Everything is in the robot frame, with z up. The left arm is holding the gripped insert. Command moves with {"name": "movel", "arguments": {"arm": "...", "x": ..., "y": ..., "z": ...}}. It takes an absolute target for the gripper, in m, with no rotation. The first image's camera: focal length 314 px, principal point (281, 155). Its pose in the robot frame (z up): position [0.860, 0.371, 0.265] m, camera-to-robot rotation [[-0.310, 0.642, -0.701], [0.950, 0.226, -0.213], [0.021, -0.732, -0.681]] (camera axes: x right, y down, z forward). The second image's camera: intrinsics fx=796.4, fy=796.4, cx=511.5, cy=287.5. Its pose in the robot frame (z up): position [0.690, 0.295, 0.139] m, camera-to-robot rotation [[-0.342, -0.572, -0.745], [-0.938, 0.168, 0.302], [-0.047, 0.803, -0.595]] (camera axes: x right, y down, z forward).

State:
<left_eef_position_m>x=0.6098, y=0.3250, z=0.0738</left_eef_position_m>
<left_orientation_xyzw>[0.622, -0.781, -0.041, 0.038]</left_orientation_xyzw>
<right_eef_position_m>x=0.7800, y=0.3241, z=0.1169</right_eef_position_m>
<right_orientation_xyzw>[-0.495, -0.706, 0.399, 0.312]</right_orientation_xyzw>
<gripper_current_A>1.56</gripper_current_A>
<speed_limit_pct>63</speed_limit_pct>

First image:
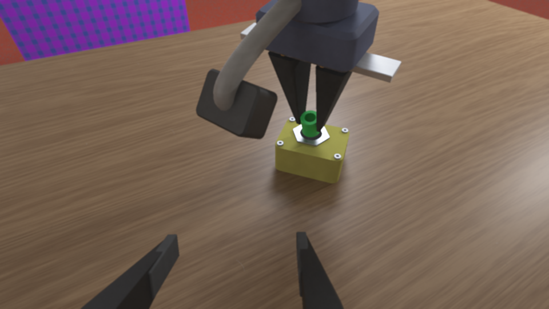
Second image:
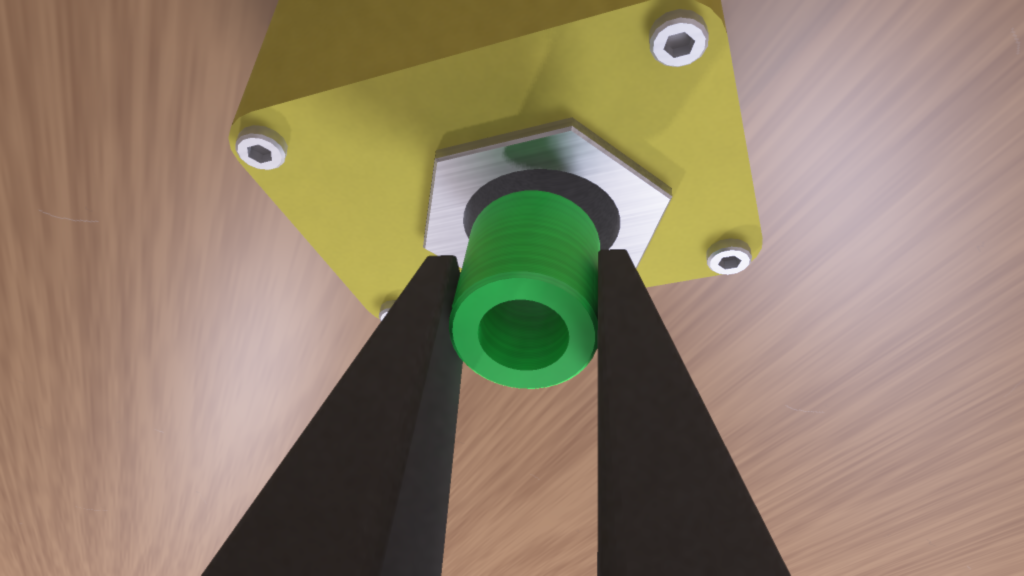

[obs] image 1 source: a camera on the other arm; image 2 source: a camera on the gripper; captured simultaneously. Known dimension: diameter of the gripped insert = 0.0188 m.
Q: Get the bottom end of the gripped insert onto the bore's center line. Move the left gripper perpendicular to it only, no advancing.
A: {"name": "movel", "arguments": {"arm": "left", "x": 0.6072, "y": 0.3249, "z": 0.0738}}

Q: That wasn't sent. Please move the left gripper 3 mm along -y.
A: {"name": "movel", "arguments": {"arm": "left", "x": 0.6098, "y": 0.3220, "z": 0.0738}}
